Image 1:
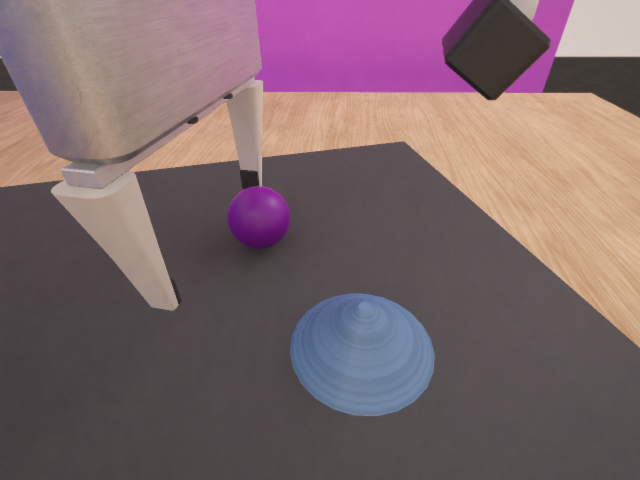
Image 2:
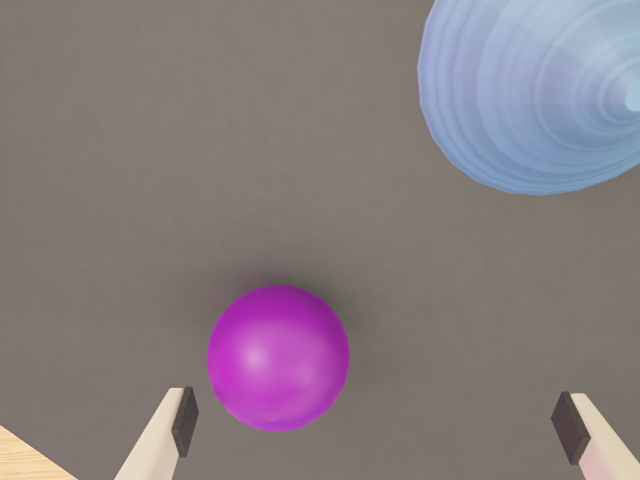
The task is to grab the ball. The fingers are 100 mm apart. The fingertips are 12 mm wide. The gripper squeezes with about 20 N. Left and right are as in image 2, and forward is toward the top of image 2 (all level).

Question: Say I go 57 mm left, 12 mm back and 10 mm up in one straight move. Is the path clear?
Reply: Yes.
